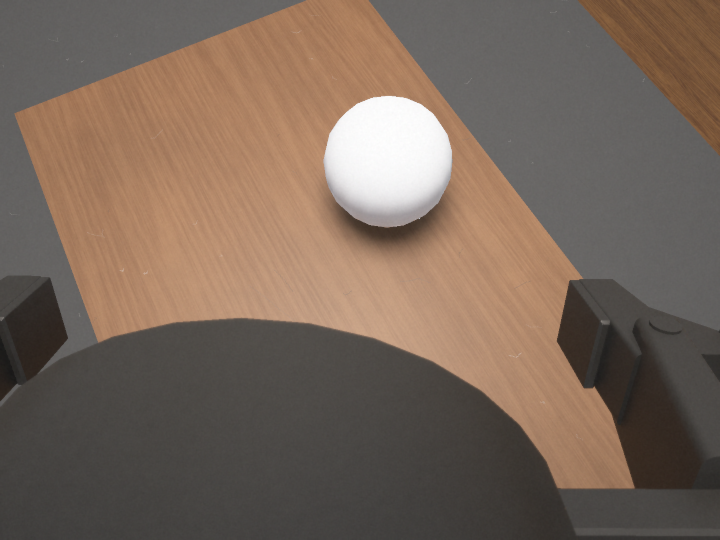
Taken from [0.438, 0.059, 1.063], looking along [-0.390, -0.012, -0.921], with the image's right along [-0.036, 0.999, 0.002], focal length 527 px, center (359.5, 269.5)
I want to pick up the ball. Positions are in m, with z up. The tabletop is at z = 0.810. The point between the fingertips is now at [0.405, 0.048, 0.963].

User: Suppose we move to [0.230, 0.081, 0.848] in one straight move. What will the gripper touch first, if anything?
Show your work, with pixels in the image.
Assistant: Path of the gripper's tip: [311, 309] to [414, 68]
Height above the table: 0.153 m to 0.038 m
After 0.197 m, the body of the gripper hits the ball at [404, 163].
Answer: The ball
